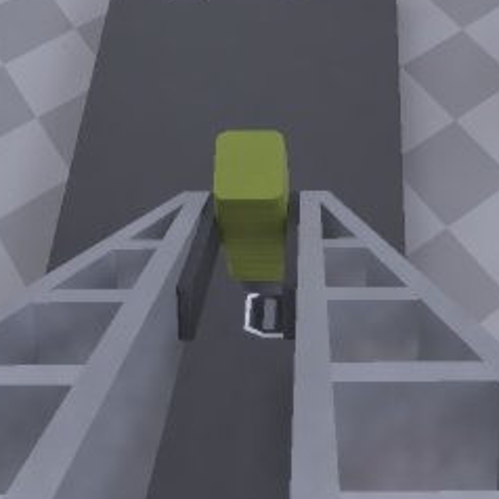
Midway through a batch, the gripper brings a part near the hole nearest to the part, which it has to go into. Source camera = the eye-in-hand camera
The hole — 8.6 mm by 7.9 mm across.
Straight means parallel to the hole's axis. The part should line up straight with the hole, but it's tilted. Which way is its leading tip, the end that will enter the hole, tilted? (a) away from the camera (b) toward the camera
a
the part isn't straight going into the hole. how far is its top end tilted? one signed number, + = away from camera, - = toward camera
-2°
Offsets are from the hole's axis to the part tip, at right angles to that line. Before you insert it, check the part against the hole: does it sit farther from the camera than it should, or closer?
Farther
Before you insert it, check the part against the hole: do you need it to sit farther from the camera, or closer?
Closer
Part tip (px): (263, 274)
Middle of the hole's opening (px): (269, 312)
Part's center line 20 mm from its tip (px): (257, 230)
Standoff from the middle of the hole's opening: 15.6 mm
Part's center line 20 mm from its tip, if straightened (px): (255, 227)
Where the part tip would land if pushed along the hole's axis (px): (269, 305)
